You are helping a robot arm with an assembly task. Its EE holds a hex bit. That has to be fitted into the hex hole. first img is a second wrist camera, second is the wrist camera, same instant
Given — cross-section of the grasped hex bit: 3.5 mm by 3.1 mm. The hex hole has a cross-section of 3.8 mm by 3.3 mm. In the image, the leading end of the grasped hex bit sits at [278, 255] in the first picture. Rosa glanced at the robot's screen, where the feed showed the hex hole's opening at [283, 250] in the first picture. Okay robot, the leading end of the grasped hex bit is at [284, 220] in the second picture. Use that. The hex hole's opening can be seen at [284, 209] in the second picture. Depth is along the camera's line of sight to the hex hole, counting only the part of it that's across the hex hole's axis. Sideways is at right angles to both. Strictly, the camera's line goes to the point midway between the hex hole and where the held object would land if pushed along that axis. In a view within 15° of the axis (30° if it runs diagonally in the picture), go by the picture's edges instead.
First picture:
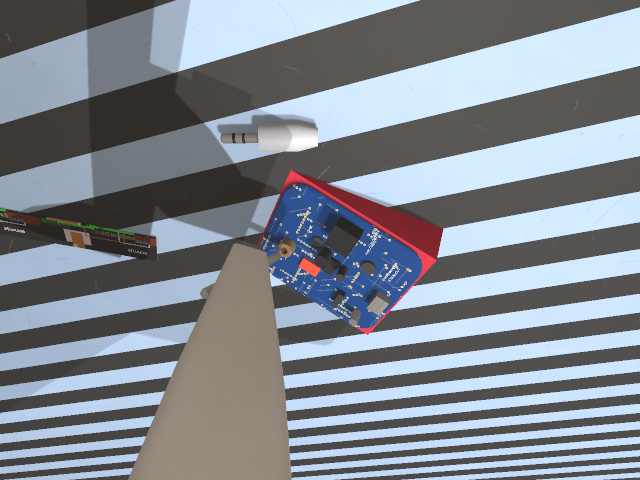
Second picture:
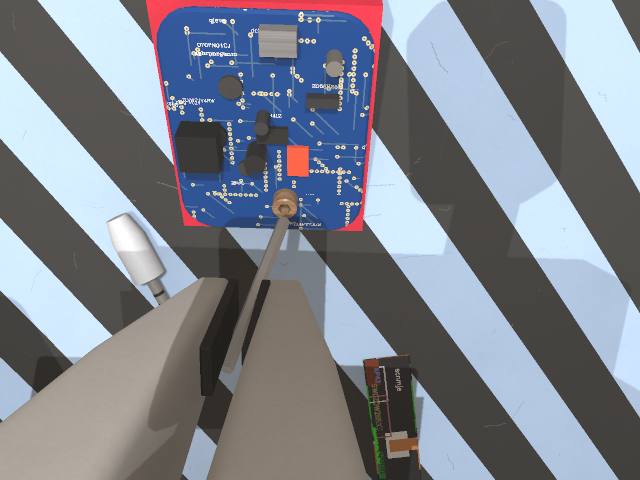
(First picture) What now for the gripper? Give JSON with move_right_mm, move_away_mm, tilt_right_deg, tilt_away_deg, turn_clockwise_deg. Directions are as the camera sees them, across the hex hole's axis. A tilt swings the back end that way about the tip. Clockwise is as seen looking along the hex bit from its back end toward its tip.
{"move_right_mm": 0.4, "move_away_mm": -0.3, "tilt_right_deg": 12, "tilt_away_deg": 11, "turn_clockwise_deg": 0}
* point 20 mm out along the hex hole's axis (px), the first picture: [261, 277]
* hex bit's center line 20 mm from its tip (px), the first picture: [252, 269]
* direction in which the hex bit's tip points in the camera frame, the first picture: [0.39, -0.23, 0.89]
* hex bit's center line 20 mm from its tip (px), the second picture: [261, 277]
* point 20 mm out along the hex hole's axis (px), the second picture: [279, 257]
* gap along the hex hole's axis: 4.2 mm
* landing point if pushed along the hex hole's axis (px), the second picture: [285, 210]
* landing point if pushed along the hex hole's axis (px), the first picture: [282, 250]

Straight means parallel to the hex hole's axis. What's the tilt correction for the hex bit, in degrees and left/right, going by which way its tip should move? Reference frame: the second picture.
12° left

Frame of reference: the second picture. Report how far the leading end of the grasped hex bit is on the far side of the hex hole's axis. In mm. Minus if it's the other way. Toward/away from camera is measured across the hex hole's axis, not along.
0.4
